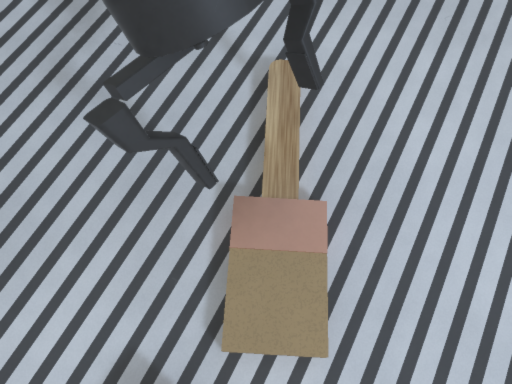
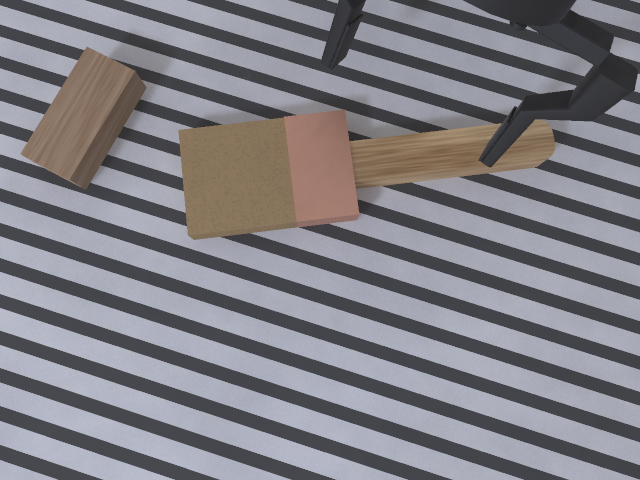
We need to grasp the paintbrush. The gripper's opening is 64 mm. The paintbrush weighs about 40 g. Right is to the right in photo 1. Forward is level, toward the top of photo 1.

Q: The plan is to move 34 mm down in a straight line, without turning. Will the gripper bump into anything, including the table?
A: Yes.
